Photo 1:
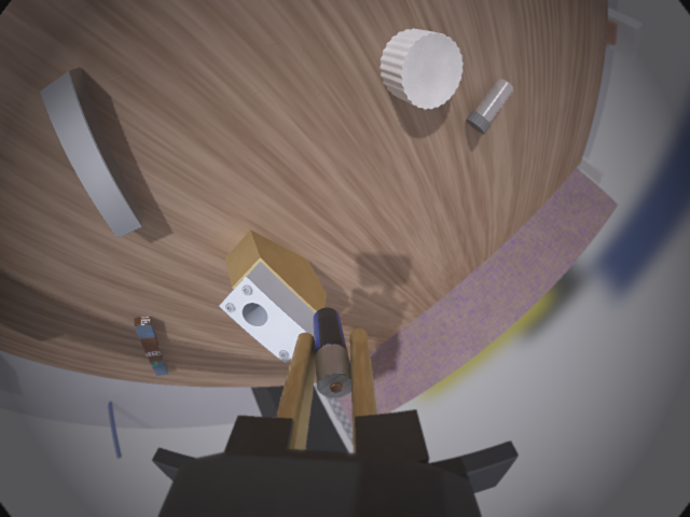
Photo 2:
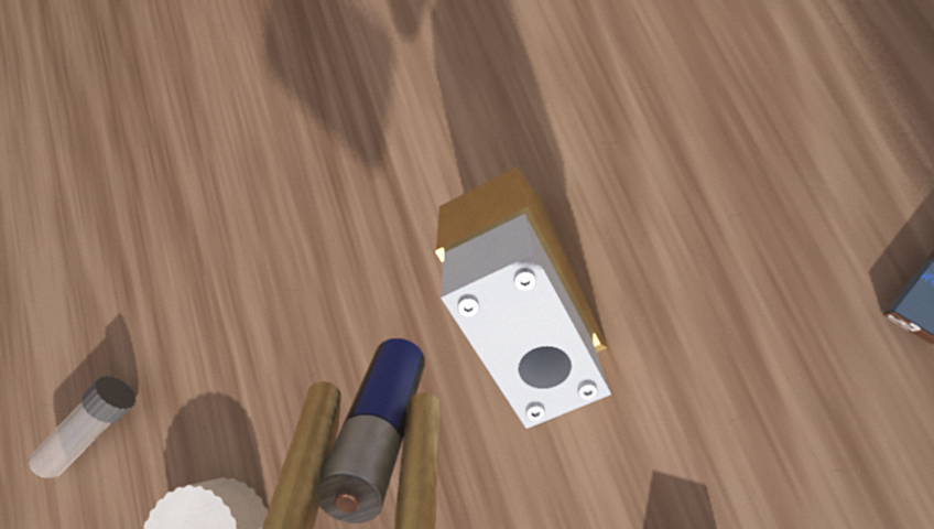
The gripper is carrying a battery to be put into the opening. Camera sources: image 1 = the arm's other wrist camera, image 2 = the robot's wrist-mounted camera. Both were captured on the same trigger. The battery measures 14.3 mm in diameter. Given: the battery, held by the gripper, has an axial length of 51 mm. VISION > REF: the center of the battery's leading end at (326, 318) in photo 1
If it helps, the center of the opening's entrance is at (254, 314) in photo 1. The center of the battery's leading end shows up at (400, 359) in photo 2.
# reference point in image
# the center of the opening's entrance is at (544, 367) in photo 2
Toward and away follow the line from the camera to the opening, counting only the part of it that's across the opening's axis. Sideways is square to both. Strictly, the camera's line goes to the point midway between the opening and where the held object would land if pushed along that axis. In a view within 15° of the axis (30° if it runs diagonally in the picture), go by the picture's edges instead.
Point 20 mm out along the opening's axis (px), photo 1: (243, 333)
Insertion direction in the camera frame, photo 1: [0.00, -0.31, 0.95]
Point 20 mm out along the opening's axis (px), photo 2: (554, 415)
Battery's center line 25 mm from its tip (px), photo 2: (378, 418)
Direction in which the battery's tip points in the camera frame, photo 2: [0.11, -0.43, 0.90]
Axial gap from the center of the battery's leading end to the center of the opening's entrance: 6.0 mm
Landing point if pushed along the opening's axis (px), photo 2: (401, 346)
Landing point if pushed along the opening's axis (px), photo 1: (327, 313)
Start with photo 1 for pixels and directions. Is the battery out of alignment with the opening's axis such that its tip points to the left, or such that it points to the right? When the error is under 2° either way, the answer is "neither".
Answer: Left
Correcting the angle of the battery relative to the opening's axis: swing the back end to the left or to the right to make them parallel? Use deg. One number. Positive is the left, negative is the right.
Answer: 7
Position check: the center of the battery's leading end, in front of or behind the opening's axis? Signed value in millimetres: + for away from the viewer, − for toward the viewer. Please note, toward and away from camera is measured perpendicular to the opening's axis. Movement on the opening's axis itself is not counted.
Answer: -18.7
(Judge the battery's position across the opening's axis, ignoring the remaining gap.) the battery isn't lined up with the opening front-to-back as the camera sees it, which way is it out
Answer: forward, toward the camera
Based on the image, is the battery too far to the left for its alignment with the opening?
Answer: No
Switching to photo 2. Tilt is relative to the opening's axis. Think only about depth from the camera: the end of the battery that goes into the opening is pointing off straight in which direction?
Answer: Away from the camera
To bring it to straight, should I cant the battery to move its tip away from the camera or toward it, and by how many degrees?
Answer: Tip toward the camera, 3°
